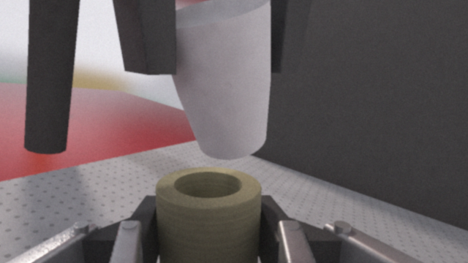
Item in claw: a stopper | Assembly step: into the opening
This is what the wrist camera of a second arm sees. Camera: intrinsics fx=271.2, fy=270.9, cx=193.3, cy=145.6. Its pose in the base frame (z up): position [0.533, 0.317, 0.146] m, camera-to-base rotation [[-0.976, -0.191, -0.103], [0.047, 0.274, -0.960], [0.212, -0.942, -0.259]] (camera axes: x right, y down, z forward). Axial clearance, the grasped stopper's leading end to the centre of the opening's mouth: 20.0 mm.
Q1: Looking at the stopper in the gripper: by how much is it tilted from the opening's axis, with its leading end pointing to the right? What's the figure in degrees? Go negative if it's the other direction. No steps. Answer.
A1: +9
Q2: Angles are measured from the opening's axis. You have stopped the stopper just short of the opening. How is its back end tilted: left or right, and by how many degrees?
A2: Left, 9°
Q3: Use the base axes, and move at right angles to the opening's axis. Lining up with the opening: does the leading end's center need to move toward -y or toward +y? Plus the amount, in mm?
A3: 14 mm -y
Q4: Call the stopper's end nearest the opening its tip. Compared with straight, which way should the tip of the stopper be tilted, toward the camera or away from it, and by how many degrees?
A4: Toward the camera, 23°
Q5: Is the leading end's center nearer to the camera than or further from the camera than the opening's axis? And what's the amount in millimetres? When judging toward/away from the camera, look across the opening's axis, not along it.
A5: 13 mm nearer
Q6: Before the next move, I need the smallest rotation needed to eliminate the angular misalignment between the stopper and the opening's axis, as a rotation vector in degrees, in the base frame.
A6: [20, -13, -5]
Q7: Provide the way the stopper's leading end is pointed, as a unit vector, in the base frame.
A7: [-0.42, -0.33, -0.85]
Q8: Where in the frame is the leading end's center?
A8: [231, 138]
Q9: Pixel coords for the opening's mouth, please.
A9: [207, 183]
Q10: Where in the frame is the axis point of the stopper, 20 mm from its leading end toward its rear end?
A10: [221, 76]
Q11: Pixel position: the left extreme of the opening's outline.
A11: [174, 182]
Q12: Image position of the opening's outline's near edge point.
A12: [206, 198]
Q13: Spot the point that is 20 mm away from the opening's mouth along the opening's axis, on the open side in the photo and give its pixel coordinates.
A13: [207, 130]
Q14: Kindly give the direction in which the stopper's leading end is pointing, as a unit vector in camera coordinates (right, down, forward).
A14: [0.21, 0.79, 0.58]
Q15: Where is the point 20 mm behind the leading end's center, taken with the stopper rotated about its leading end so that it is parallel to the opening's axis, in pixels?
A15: [232, 69]
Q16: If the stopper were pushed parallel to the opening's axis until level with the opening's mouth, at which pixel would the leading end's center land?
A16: [230, 198]
